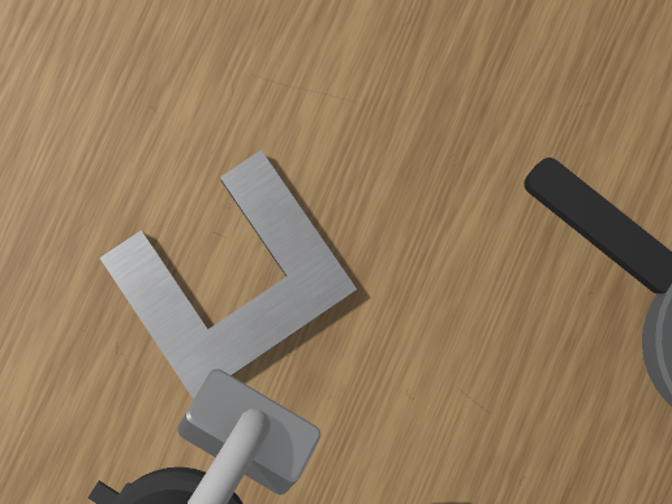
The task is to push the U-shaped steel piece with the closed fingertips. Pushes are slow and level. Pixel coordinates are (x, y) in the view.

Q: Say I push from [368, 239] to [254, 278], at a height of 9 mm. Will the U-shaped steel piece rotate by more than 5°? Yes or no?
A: No
